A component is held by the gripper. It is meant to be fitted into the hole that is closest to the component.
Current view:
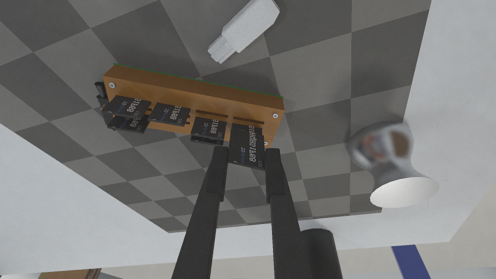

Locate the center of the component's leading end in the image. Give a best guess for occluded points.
(247, 132)
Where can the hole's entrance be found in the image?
(248, 120)
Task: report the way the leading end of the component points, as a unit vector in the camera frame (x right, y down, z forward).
[0.02, -0.66, 0.75]
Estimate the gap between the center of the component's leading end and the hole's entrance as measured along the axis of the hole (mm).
17
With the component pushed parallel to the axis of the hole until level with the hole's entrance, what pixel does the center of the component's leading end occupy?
(248, 117)
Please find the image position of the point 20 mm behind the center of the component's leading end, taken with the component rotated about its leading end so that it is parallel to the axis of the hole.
(246, 152)
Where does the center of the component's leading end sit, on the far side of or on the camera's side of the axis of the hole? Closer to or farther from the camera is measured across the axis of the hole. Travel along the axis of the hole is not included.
camera's side
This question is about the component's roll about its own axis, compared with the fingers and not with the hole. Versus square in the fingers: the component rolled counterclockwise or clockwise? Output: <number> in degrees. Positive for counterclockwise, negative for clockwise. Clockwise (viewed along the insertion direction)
-16
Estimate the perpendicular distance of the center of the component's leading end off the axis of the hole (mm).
3
